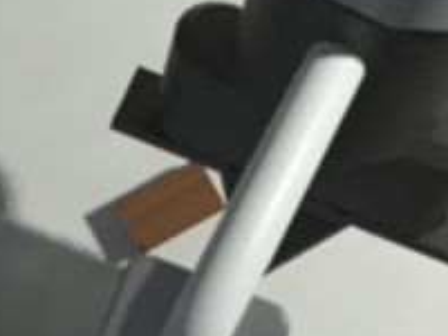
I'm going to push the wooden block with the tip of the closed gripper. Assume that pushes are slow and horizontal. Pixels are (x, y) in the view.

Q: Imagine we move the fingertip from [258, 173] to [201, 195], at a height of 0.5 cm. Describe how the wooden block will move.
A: It slides along with almost no turn.
